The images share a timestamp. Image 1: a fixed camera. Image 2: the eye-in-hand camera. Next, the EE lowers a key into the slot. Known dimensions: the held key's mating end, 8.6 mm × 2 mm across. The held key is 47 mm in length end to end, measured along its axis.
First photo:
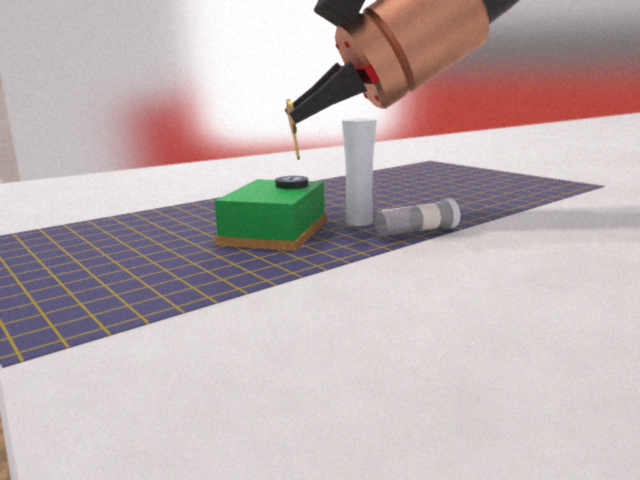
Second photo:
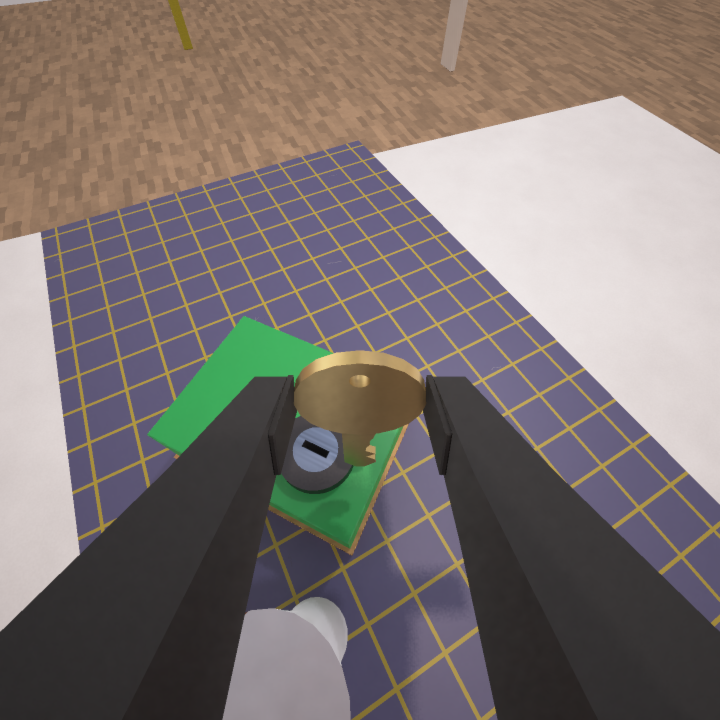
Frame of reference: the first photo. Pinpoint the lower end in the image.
(298, 159)

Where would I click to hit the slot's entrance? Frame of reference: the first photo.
(291, 178)

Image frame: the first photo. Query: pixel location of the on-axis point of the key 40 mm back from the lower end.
(289, 108)

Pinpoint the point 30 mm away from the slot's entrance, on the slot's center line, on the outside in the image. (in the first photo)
(290, 139)

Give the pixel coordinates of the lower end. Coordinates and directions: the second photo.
(360, 462)

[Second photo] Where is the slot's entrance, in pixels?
(315, 448)

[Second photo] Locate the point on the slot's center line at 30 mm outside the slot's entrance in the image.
(303, 413)

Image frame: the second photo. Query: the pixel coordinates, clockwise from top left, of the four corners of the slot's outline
(305, 439), (329, 451), (326, 458), (301, 446)

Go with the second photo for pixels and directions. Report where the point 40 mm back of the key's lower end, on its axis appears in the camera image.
(359, 380)

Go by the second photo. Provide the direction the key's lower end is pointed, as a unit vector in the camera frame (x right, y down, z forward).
[0.00, 0.62, 0.78]

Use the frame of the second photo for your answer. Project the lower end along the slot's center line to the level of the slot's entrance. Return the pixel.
(360, 473)

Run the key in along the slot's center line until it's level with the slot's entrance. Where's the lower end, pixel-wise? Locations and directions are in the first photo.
(299, 174)

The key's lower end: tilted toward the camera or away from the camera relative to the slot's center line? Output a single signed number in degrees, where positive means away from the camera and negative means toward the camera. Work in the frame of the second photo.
-8

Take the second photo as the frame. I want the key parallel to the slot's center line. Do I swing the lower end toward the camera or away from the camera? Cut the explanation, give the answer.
away

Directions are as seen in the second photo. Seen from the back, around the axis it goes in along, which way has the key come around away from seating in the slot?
Counterclockwise

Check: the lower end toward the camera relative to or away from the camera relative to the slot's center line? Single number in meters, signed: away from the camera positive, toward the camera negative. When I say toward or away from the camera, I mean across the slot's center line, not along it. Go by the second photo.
-0.010

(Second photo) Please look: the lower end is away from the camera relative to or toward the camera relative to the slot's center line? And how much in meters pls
toward, 0.010 m

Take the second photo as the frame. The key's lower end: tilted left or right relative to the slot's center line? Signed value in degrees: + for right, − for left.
-1

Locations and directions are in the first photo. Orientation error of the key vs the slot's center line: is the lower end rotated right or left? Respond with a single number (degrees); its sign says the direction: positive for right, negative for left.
8

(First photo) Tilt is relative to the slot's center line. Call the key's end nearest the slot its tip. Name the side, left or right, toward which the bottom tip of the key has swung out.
right
